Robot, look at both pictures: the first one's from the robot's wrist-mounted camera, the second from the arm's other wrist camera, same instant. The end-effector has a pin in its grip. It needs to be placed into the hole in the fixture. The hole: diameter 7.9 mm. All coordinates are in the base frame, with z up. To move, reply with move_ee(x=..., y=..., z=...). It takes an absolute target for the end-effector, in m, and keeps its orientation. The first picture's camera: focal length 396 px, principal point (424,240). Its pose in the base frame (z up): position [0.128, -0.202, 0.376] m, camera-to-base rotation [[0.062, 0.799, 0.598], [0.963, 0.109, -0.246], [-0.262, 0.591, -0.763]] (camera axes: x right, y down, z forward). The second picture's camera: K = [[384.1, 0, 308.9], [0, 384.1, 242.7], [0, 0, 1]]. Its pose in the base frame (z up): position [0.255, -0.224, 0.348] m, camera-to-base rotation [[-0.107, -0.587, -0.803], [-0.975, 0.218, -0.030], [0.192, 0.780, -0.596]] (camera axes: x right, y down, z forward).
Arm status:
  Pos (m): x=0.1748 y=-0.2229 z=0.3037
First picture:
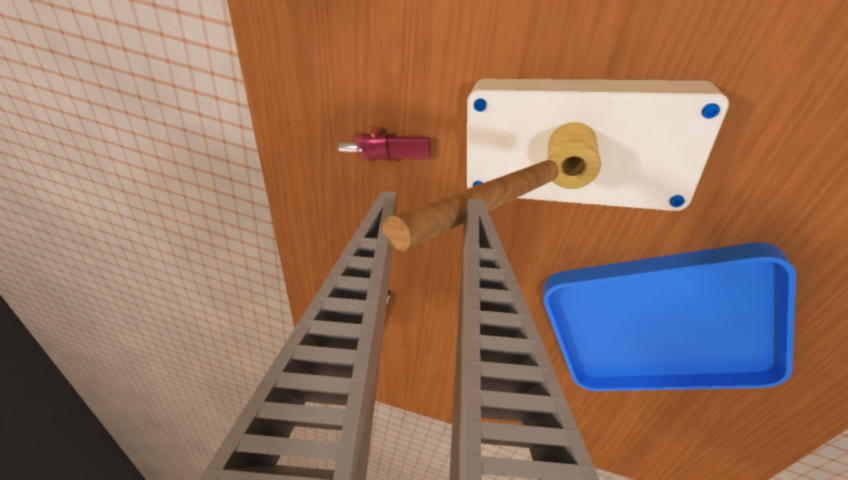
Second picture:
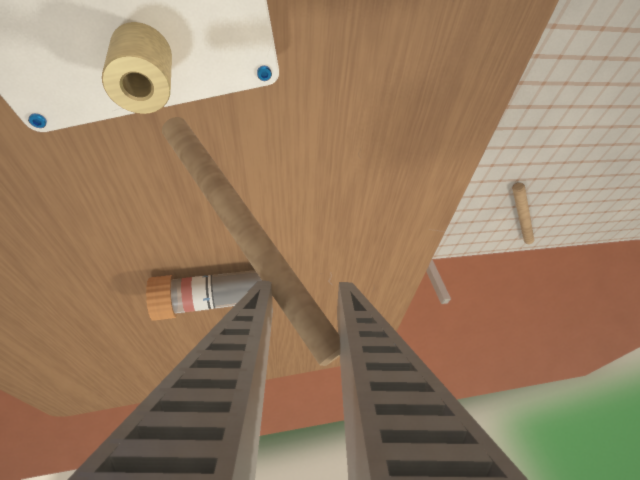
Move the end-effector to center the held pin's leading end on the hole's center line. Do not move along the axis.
move_ee(x=0.1803, y=-0.2141, z=0.3037)
